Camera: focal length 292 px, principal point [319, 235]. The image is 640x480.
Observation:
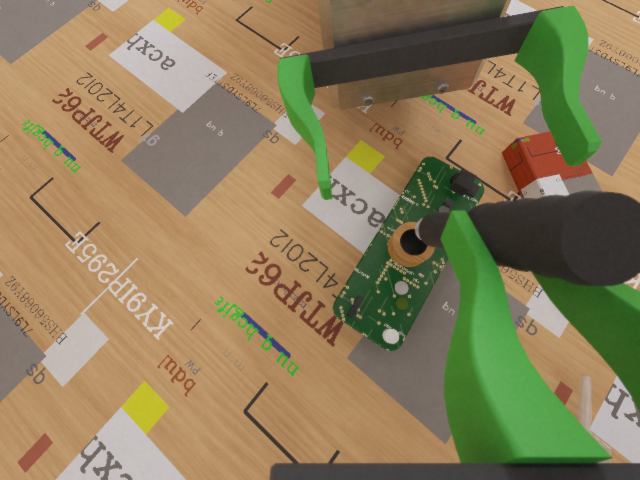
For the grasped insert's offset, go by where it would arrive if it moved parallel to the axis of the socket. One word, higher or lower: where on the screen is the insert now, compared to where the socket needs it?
higher
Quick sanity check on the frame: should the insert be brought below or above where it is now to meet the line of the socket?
Below
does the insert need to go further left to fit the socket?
yes
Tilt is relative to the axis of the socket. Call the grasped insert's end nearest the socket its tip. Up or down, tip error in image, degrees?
Up 18°
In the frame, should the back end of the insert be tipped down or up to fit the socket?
up
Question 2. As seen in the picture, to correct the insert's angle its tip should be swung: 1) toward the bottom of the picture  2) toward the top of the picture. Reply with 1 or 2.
1
